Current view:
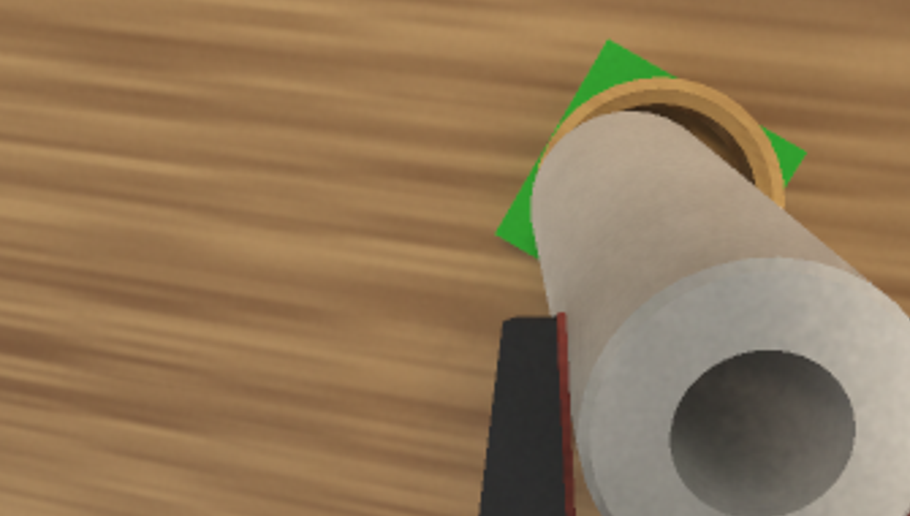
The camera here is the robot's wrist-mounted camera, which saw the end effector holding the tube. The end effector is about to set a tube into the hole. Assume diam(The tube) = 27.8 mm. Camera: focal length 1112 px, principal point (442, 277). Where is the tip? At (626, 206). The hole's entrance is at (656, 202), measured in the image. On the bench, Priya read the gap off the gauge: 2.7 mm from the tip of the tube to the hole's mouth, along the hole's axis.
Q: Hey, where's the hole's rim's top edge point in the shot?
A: (659, 103)
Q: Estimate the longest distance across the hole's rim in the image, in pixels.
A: 202
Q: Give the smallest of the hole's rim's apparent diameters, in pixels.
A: 196
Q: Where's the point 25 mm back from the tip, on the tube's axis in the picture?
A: (652, 250)
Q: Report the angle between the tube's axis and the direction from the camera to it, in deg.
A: 15
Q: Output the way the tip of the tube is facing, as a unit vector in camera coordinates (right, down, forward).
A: [0.03, -0.28, 0.96]
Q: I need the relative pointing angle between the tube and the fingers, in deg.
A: 42
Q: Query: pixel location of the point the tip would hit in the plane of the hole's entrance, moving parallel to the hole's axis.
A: (625, 205)
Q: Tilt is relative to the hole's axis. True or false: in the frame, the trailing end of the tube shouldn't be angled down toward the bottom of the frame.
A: True
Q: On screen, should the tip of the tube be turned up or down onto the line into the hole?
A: down
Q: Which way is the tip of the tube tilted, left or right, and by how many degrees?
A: Left, 6 degrees
